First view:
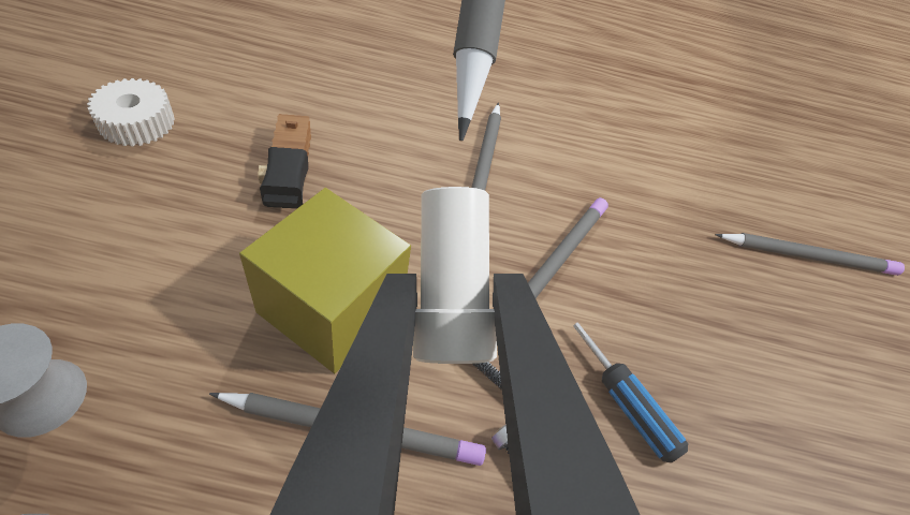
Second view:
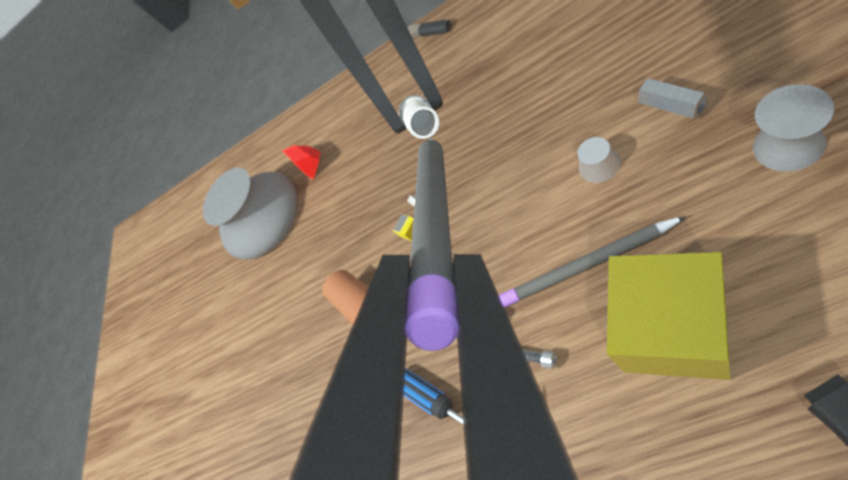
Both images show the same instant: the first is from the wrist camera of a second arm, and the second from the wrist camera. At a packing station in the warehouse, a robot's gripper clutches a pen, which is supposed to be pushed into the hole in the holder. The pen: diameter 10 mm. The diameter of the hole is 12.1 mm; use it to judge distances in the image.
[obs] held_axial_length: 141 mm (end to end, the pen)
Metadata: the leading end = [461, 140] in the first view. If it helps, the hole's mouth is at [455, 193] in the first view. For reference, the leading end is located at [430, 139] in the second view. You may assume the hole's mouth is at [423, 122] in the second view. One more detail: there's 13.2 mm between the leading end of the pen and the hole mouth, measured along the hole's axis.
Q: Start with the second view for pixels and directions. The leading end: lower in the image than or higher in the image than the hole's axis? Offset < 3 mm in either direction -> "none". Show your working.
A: Leading end at [430, 139], hole at [423, 122]
Gap along the axis ≈ 13.2 mm
Pushed straight in, it lands at [426, 133]
Its miss has a component of 11.2 px toward the bottom of the picture
Scale that way ≈ 2.2 px/mm
Offset = 11.2 / 2.2 = 5.1 mm
Answer: Lower
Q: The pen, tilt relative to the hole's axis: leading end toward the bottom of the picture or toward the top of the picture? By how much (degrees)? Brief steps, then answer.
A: Leading end at [430, 139]
50 mm back along its center line: [431, 176]
If it were straight, that would be at [451, 165]
The difference has a component of 9.9 px toward the bottom of the picture
At about 2.82 px/mm, that's 9.9 / 2.82 = 3.5 mm
Its back end leans asin(3.5 / 50) = 4° that way, so its leading end points toward the top of the picture
Answer: 4° up
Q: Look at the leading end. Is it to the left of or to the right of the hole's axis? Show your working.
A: Leading end at [430, 139], hole at [423, 122]
Gap along the axis ≈ 13.2 mm
Pushed straight in, it lands at [426, 133]
Its miss has a component of 3.0 px right
Scale that way ≈ 2.16 px/mm
Offset = 3.0 / 2.16 = 1.4 mm
Answer: Right
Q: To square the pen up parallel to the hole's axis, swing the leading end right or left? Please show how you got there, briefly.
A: Leading end at [430, 139]
50 mm back along its center line: [431, 176]
If it were straight, that would be at [451, 165]
The difference has a component of 19.8 px left
At about 2.84 px/mm, that's 19.8 / 2.84 = 7.0 mm
Its back end leans asin(7.0 / 50) = 8° that way, so its leading end points right
Answer: Left
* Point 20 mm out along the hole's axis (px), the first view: [455, 103]
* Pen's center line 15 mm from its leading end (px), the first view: [471, 76]
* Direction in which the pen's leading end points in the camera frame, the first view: [-0.16, 0.99, -0.07]
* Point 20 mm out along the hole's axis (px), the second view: [429, 130]
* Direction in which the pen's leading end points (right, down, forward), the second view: [0.01, -0.43, 0.90]
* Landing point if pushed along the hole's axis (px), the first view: [461, 198]
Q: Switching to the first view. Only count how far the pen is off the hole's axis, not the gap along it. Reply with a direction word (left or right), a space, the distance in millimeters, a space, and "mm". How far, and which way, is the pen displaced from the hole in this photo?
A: right 1.4 mm
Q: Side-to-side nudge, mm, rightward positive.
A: -1.4 mm
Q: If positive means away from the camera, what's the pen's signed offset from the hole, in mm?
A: +5.1 mm
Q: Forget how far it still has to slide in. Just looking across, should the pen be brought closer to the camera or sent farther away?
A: closer
